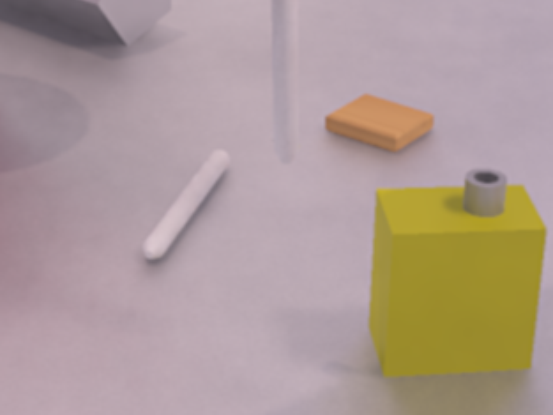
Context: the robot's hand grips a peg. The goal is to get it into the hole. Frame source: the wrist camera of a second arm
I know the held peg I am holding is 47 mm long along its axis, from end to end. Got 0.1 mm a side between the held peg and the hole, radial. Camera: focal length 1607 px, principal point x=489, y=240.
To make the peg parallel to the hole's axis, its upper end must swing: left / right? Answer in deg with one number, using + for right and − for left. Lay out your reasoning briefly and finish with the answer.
Lower end at x=286, y=162
20 mm back along its center line: x=285, y=56
If it were straight, that would be at x=289, y=58
The difference has a component of 4.5 px left
At about 5.82 px/mm, that's 4.5 / 5.82 = 0.8 mm
Its upper end leans asin(0.8 / 20) = 2° that way, so its lower end points right
Answer: 2
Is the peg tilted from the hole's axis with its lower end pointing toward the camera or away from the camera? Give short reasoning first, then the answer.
Lower end at x=286, y=162
20 mm back along its center line: x=285, y=56
If it were straight, that would be at x=289, y=58
The difference has a component of 2.6 px away from the camera
At about 2.24 px/mm, that's 2.6 / 2.24 = 1.2 mm
Its upper end leans asin(1.2 / 20) = 3° that way, so its lower end points toward the camera
Answer: toward
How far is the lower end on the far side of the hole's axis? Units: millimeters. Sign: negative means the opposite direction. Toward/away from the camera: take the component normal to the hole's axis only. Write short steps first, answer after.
Lower end at x=286, y=162, hole at x=486, y=177
Gap along the axis ≈ 2.3 mm
Pushed straight in, it lands at x=286, y=174
Its miss has a component of 9.0 px toward the camera
Scale that way ≈ 2.45 px/mm
Offset = 9.0 / 2.45 = 3.7 mm
Answer: -3.7
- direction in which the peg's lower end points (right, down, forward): [-0.04, 0.90, 0.43]
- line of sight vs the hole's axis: 64°
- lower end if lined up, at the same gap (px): x=487, y=166
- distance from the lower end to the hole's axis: 36.3 mm
